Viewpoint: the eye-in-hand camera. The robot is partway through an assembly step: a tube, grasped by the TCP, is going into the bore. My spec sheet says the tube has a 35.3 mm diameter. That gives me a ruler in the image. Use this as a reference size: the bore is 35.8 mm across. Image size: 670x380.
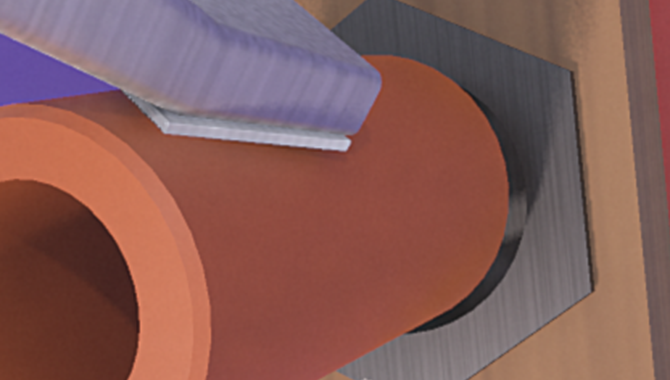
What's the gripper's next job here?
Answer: Tilt the tube's rear end 8° toward the top of the picture and 7° toward the viewer, pivoting on its tip. Shift the tube 0.0015 m toward the bottom of the picture and 0.0008 m away from the viewer. Then guide it straight in.
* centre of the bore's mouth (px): [397, 204]
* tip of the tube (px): [379, 192]
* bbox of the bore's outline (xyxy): [276, 71, 526, 334]
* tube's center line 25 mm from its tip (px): [289, 222]
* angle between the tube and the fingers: 19°
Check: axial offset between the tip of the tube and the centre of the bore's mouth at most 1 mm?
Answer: no
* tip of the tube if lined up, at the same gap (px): [373, 204]
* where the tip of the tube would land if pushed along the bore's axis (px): [402, 192]
